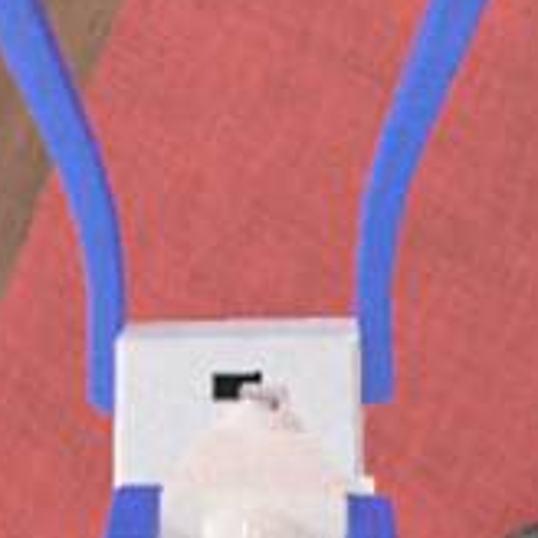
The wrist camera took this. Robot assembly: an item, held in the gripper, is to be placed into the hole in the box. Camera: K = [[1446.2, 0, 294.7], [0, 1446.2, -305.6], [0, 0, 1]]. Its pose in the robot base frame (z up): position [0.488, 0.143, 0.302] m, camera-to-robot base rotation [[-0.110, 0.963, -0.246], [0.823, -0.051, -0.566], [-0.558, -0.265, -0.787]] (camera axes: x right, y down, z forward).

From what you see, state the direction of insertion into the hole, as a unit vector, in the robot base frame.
[0.00, -0.56, -0.83]
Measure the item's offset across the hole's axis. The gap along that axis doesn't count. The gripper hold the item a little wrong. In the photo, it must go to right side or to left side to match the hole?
Left side
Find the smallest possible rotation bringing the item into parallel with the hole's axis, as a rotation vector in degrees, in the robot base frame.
[0, 0, 0]
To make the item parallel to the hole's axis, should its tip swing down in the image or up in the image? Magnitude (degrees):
0°
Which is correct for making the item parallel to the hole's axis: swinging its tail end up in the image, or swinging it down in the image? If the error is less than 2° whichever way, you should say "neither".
neither
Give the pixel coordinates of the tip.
[265, 396]
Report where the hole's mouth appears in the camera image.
[237, 386]
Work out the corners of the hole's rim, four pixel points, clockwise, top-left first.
[211, 372], [262, 371], [262, 401], [212, 402]
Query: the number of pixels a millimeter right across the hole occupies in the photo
6.7
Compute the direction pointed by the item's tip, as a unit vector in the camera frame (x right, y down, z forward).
[0.00, 0.25, 0.97]
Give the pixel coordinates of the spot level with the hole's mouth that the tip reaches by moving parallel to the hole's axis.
[266, 384]
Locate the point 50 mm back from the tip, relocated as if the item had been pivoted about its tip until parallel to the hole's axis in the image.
[255, 497]
